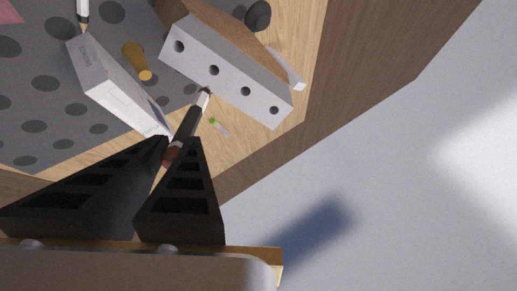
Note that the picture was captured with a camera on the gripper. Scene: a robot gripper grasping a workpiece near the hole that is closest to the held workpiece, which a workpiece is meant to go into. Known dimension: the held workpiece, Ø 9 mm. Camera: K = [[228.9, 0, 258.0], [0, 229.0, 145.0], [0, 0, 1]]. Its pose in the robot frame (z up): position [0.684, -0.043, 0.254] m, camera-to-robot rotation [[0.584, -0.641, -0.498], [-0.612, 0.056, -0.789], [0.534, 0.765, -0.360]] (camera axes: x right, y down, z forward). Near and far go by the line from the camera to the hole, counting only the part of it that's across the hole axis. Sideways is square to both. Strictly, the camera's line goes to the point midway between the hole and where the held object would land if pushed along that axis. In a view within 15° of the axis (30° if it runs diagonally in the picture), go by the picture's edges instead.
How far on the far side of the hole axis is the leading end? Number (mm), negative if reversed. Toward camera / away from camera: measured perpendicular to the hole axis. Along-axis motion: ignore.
+2

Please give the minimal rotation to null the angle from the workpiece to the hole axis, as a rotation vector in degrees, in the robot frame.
[0, 0, 0]

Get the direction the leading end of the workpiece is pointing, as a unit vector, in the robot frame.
[0.00, -0.67, -0.74]

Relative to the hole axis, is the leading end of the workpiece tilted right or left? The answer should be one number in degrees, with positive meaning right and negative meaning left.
0

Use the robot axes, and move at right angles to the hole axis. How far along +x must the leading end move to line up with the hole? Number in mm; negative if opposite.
+2

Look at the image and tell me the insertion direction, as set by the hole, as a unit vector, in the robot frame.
[0.00, -0.67, -0.74]
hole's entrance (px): [213, 70]
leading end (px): [208, 85]
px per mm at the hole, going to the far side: 1.1
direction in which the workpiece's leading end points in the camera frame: [0.02, -0.60, 0.80]
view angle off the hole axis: 22 degrees
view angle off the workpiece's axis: 26 degrees
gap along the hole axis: 27 mm
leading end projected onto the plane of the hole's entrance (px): [214, 73]
